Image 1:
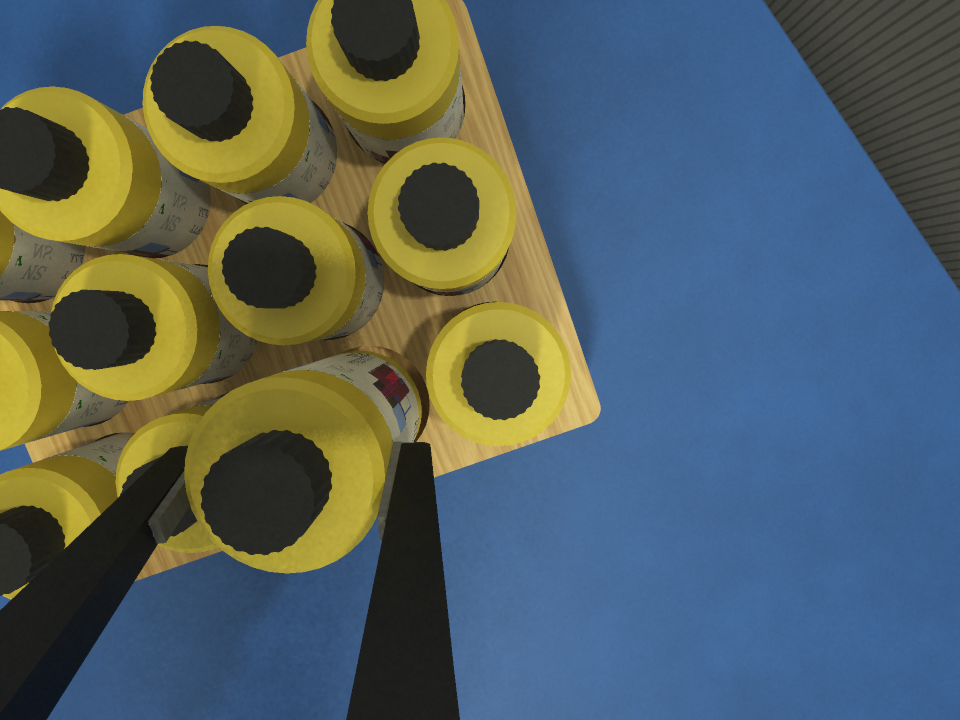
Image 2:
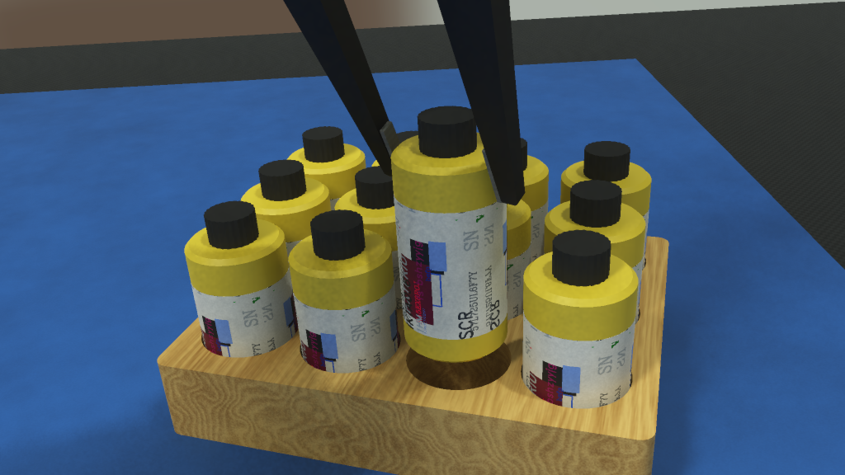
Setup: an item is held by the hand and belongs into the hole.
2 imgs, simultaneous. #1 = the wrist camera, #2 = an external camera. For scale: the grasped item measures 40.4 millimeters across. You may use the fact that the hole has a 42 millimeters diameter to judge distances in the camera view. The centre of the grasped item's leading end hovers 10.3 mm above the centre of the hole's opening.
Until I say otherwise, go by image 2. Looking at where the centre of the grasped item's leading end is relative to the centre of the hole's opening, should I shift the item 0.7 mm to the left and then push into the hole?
Not yet. That move goes the wrong way. Move the item 0.7 mm to the right. Then push it straight in.
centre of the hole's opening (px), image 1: (370, 404)
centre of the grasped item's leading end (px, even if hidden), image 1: (362, 409)
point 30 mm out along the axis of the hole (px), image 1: (351, 421)
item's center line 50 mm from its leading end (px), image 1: (321, 445)
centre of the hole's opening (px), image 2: (458, 357)
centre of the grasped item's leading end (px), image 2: (455, 335)
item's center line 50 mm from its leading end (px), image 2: (451, 221)
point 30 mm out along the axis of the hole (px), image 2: (455, 292)
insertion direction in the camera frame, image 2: [0.05, 0.89, 0.45]
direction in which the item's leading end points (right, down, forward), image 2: [0.05, 0.89, 0.45]
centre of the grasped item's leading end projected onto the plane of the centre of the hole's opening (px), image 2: (456, 356)
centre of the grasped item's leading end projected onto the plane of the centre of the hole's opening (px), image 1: (368, 404)
